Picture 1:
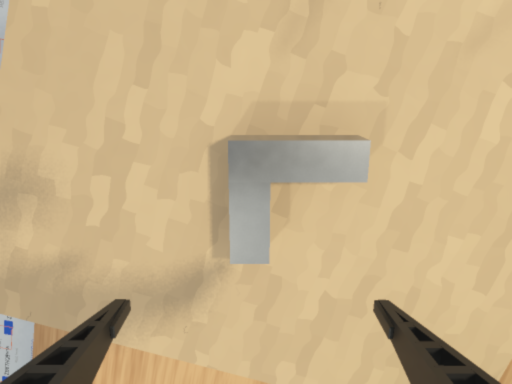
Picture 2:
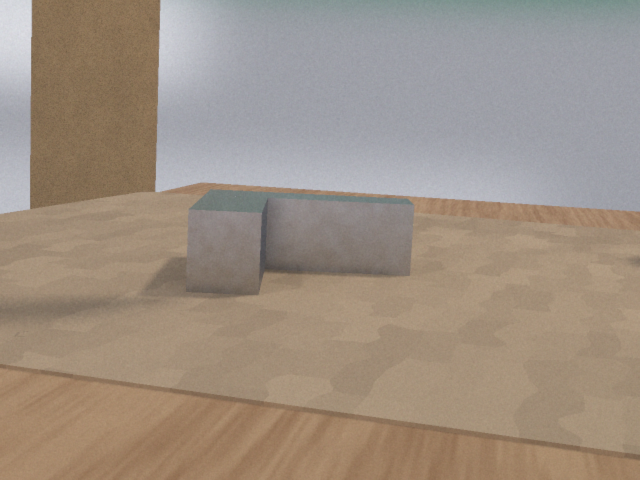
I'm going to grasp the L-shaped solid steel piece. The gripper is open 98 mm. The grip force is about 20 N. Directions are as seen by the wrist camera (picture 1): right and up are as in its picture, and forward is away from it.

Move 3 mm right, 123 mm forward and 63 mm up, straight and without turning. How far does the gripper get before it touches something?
About 110 mm

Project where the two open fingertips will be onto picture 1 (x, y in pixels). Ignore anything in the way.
[191, 168] and [325, 168]
